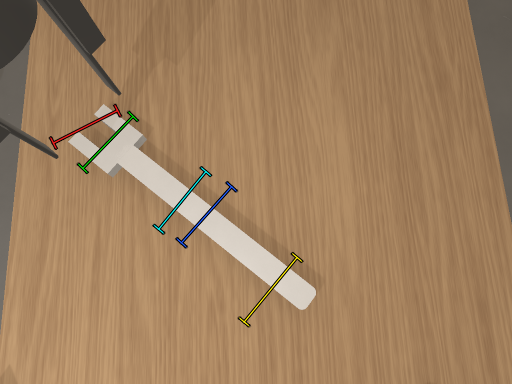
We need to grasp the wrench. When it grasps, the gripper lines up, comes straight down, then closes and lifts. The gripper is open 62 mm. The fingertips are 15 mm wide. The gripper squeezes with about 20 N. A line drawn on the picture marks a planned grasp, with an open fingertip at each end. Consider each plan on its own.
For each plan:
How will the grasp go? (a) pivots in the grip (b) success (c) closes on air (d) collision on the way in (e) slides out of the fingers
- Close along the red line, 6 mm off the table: a
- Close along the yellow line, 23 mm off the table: c
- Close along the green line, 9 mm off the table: a
